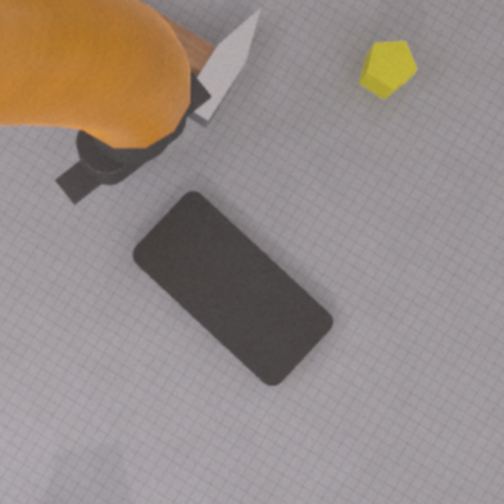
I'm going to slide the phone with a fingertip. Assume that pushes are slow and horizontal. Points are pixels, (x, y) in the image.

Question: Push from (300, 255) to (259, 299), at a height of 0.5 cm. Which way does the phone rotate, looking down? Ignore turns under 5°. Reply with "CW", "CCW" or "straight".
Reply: CW
